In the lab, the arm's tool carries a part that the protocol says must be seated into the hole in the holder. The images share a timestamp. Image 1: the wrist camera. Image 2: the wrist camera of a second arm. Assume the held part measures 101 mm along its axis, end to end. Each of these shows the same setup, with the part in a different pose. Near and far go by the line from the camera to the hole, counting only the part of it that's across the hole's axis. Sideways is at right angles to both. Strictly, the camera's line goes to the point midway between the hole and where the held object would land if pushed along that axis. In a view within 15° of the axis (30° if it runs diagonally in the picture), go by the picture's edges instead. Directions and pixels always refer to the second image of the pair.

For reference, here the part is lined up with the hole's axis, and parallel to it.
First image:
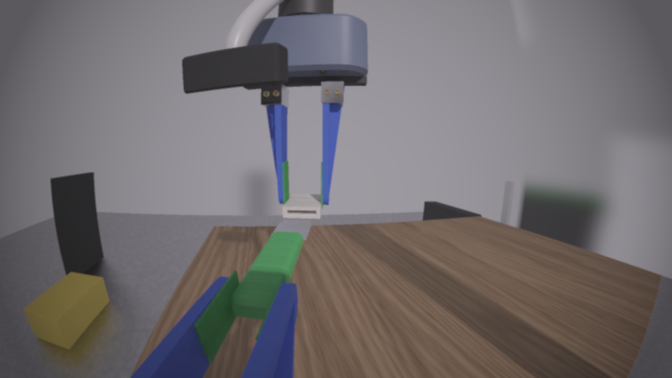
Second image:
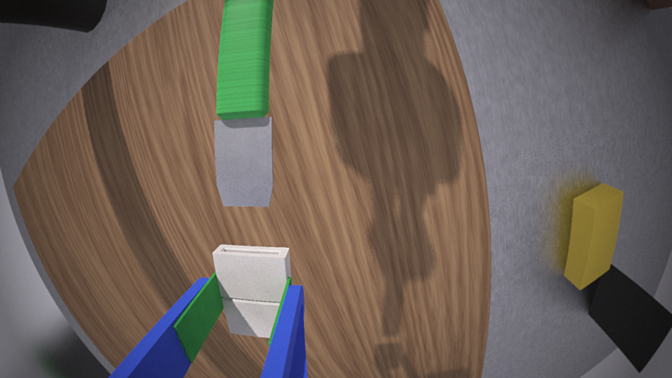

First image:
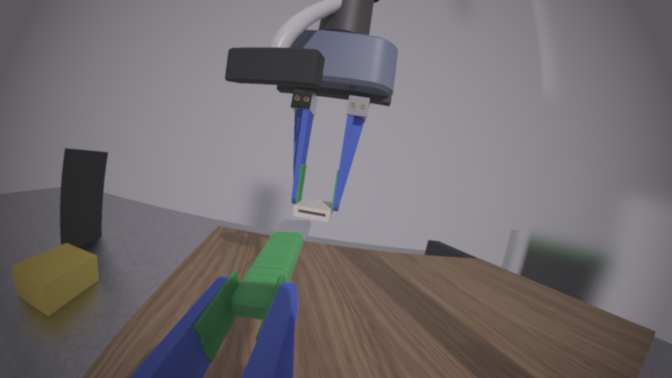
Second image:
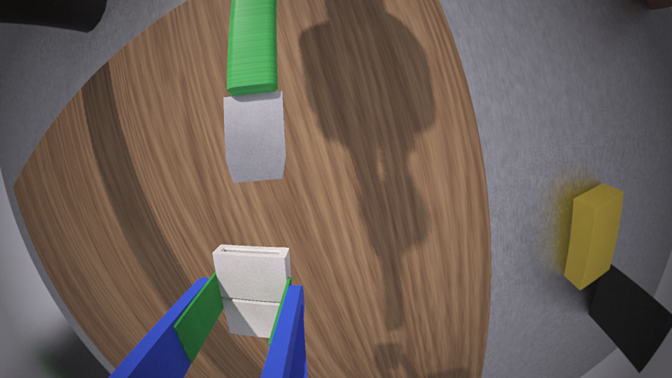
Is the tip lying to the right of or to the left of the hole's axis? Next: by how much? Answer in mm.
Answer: Right, 5 mm

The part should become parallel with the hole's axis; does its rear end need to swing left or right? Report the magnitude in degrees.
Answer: Right, 2.1°

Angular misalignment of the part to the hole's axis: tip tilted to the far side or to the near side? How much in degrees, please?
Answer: Near side, 6.9°

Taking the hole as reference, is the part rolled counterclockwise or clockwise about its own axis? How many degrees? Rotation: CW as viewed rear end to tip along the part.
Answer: Counterclockwise, 8.2°
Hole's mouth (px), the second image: (250, 250)
